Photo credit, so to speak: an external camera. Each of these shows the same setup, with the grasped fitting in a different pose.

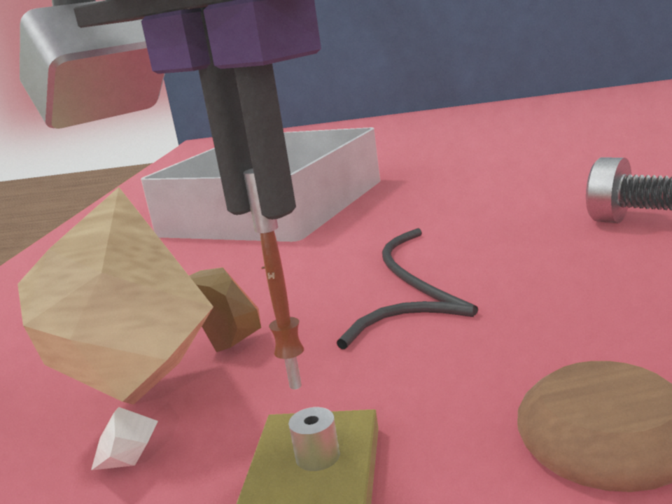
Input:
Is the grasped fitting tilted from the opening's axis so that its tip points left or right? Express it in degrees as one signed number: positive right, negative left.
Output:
0
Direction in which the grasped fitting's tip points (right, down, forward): [0.14, 0.93, 0.34]
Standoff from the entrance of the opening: 8 mm

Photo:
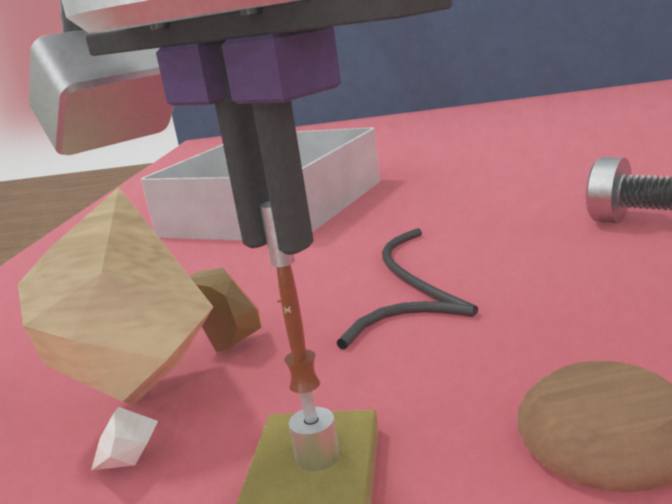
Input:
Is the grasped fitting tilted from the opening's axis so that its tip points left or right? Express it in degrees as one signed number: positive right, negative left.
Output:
0
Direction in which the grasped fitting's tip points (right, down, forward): [0.14, 0.93, 0.34]
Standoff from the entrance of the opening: 0 mm

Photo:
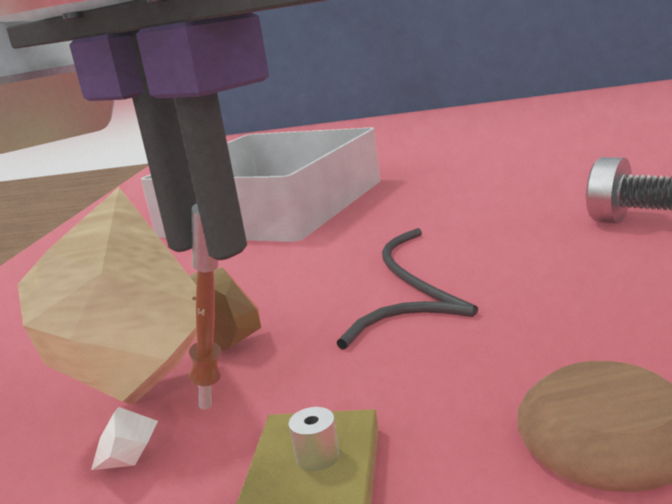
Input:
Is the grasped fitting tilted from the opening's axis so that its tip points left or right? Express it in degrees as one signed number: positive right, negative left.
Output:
-11
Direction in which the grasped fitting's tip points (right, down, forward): [-0.11, 0.84, 0.54]
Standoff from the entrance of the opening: 8 mm

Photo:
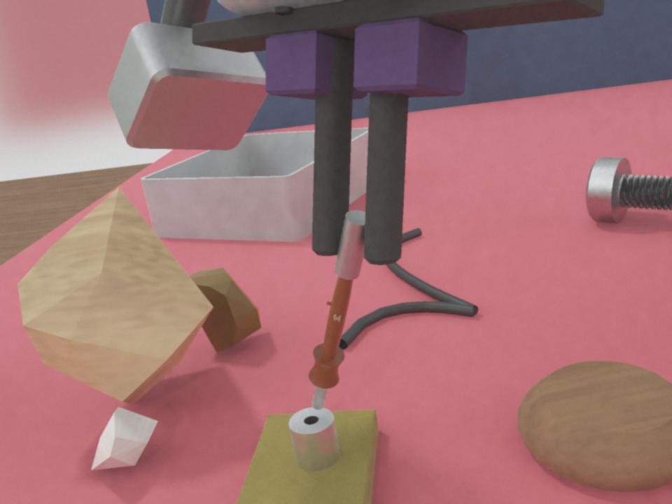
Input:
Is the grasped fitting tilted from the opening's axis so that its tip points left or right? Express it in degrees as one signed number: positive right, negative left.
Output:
-15
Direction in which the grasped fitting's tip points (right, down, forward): [-0.16, 0.80, 0.57]
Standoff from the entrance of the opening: 3 mm

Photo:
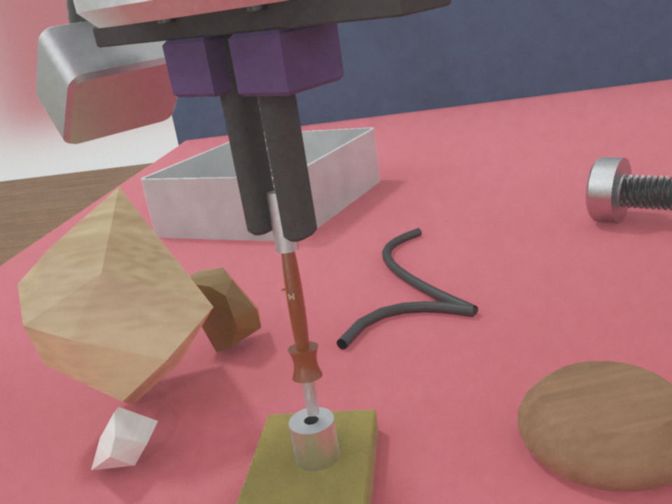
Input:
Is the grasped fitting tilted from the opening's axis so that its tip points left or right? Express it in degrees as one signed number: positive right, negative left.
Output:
-1
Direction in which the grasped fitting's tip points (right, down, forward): [0.13, 0.96, 0.25]
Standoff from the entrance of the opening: 2 mm

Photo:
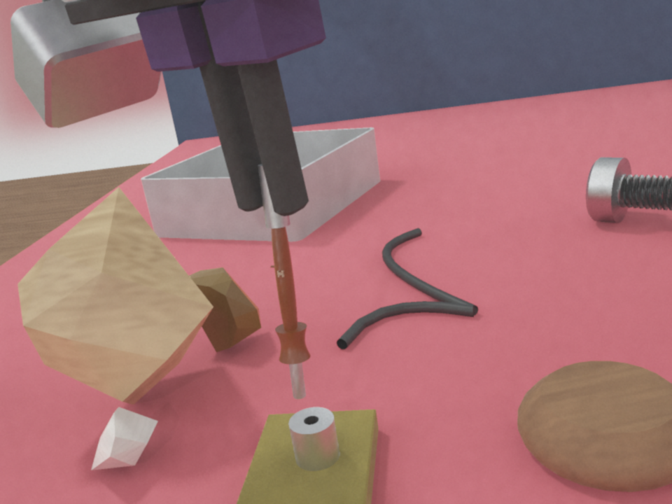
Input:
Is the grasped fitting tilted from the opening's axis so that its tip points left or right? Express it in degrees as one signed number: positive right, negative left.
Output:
-3
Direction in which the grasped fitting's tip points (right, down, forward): [0.10, 0.96, 0.25]
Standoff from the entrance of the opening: 11 mm

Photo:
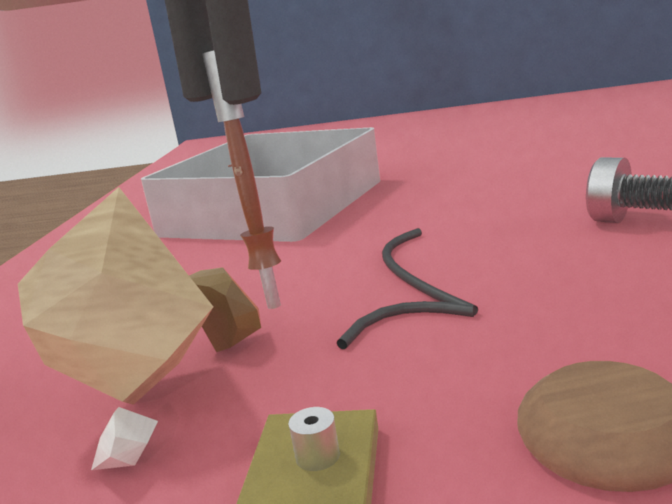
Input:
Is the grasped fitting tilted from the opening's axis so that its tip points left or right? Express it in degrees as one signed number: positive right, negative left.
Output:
2
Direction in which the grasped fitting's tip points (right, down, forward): [0.19, 0.95, 0.25]
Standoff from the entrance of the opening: 42 mm

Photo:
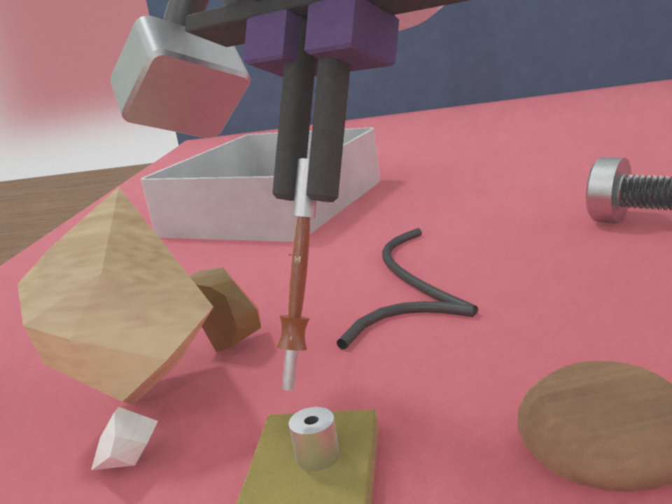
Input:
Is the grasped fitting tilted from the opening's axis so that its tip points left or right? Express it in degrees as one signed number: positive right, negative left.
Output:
-16
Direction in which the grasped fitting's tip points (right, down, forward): [-0.09, 1.00, 0.00]
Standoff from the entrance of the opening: 11 mm
